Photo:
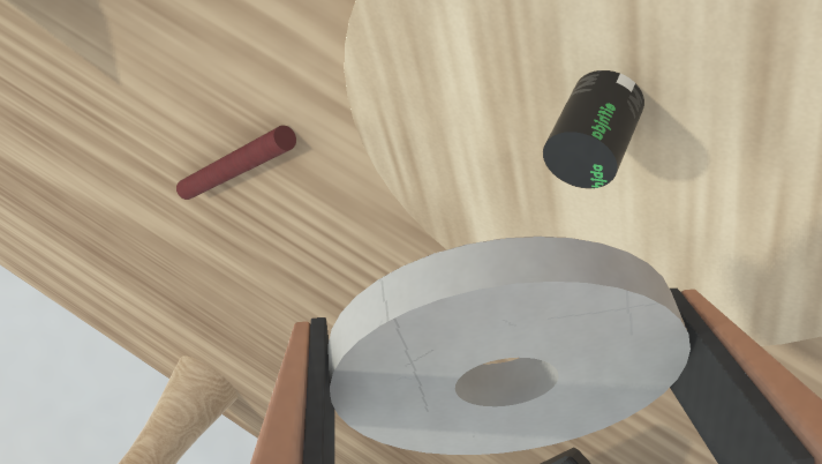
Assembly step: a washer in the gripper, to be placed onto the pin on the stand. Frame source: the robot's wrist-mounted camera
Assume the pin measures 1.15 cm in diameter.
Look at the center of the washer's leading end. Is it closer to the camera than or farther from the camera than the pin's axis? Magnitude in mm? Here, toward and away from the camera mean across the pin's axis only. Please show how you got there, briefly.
Leading end at (497, 339), pin at (579, 161)
Gap along the axis ≈ 36.2 mm
Pushed straight on, it lands at (585, 149)
Its miss has a component of 13.0 px closer to the camera
Scale that way ≈ 4.68 px/mm
Offset = 13.0 / 4.68 = 2.8 mm
Final answer: 2.8 mm closer

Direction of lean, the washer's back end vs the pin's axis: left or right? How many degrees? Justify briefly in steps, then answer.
Leading end at (497, 339)
10 mm back along its center line: (513, 417)
If it were straight, that would be at (465, 408)
The difference has a component of 47.9 px right
At about 9.14 px/mm, that's 47.9 / 9.14 = 5.2 mm
Its back end leans asin(5.2 / 10) = 31° that way, so its leading end points left
Final answer: 31° right

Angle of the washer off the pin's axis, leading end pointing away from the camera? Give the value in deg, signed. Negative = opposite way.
5
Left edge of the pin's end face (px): (544, 146)
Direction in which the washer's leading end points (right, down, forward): [-0.05, -0.73, 0.68]
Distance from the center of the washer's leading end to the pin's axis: 2.8 mm
